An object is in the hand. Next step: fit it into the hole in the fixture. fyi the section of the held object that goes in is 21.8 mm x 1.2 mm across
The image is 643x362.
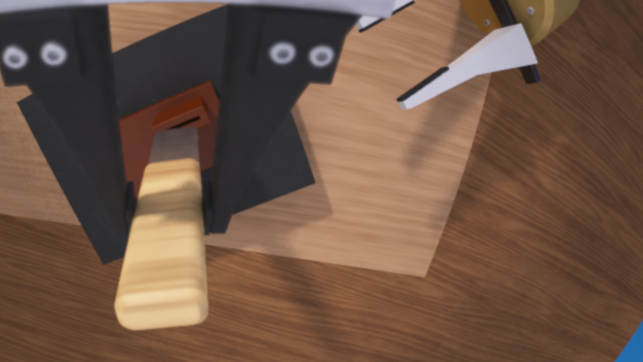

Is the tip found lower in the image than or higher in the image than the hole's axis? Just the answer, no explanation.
Lower
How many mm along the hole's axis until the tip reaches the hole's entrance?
Hard to tell from nearly end-on: about 0 to 14 mm. A side view would help.
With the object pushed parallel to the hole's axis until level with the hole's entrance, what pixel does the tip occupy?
(176, 127)
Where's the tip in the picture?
(176, 128)
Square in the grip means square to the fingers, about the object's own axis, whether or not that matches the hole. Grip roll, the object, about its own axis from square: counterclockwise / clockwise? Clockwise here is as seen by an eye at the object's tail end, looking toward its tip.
Counterclockwise
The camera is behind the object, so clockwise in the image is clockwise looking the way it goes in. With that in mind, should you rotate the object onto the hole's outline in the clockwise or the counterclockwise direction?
Rotate it in the counterclockwise direction.
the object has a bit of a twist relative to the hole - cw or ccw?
cw
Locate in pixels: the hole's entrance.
(180, 125)
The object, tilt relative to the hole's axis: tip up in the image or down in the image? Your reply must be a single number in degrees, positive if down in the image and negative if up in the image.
-5.3
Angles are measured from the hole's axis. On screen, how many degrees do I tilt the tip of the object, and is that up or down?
5.3°, down
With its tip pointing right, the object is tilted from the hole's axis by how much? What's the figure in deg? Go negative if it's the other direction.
-0.3
